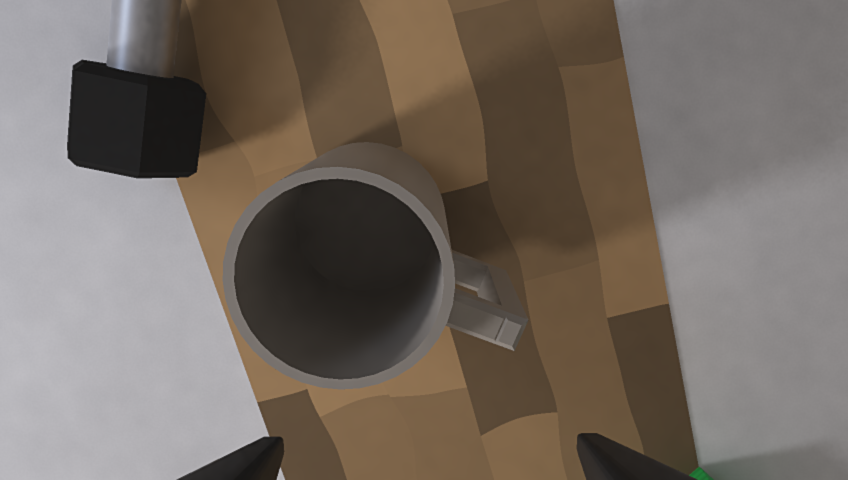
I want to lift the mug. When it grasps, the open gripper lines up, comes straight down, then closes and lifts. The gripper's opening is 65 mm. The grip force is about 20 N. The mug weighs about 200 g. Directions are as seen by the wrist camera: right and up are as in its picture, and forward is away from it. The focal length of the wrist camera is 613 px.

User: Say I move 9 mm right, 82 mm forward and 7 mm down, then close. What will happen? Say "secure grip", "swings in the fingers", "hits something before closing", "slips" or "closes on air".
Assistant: closes on air

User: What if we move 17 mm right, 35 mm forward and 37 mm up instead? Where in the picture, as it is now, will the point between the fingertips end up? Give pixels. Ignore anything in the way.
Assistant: (490, 268)

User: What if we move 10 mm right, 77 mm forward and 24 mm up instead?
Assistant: (455, 302)

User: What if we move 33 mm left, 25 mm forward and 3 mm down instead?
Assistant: (304, 423)
